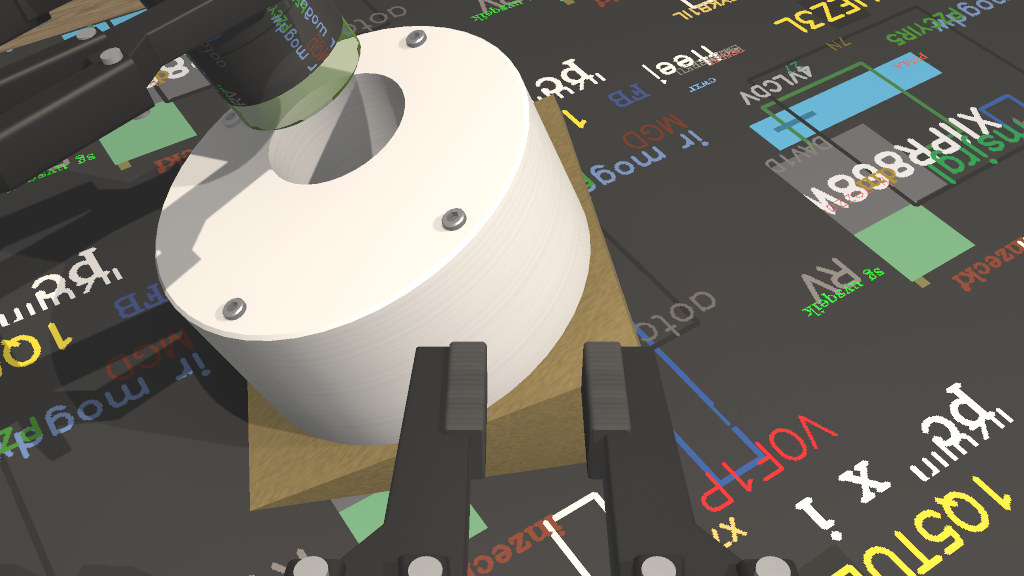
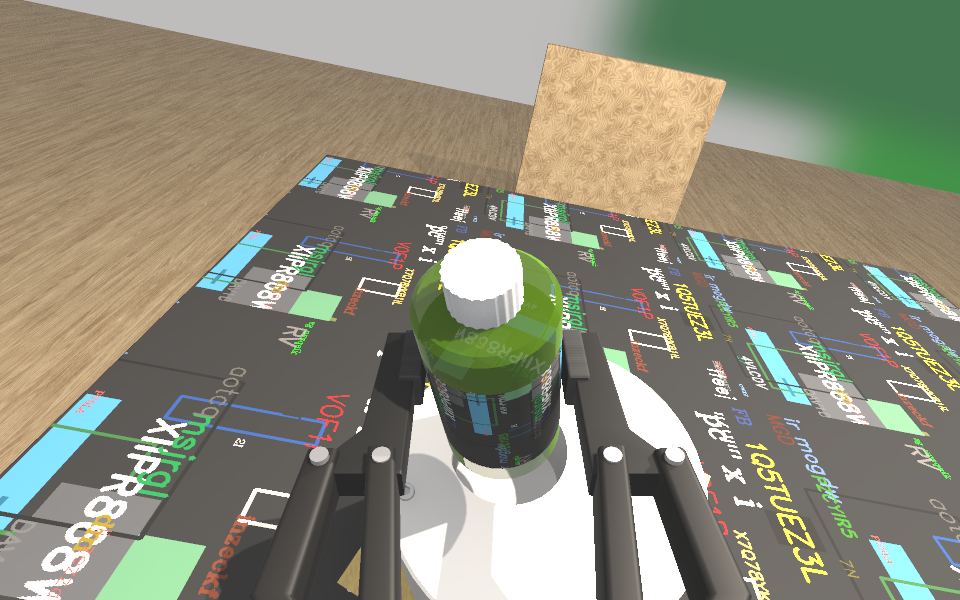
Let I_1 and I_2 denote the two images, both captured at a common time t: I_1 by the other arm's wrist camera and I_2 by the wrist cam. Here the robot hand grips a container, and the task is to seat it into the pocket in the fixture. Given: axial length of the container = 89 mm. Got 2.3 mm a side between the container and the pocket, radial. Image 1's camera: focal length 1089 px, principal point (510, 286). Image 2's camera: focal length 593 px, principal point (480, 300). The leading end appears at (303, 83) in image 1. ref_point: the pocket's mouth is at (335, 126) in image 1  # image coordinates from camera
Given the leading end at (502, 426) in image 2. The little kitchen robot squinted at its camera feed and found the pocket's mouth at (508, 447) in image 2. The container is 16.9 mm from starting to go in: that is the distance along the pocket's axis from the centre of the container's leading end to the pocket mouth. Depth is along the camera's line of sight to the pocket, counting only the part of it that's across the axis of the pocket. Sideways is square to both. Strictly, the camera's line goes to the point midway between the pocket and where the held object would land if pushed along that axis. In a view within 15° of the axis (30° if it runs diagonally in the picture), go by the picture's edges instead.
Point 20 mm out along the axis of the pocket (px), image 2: (510, 422)
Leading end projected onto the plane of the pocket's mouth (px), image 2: (501, 447)
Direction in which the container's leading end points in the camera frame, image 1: [0.43, 0.60, 0.67]
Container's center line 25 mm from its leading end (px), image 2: (498, 393)
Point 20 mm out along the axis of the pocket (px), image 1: (303, 78)
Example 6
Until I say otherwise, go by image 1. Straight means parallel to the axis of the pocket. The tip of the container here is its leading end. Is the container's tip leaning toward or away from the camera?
It's leaning toward the camera.
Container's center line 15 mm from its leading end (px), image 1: (273, 44)
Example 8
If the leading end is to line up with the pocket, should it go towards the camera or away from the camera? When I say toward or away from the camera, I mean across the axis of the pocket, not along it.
Towards
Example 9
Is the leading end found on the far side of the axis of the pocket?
Yes
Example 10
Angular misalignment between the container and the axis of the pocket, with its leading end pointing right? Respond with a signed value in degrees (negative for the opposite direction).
3
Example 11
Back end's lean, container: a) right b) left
b
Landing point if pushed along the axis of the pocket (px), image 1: (330, 124)
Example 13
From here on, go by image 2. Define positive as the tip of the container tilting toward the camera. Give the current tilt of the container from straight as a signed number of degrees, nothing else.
-3
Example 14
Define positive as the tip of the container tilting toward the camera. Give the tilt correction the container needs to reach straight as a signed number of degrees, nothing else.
3
